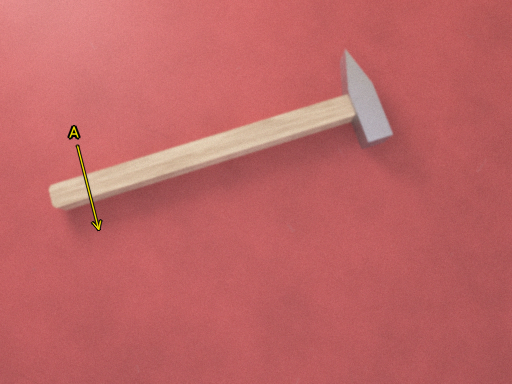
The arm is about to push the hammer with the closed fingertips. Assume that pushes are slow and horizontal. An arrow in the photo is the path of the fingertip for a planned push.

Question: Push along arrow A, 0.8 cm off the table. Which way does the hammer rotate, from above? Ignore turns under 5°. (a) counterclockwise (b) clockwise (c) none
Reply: a

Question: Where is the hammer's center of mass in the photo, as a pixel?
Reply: (336, 114)
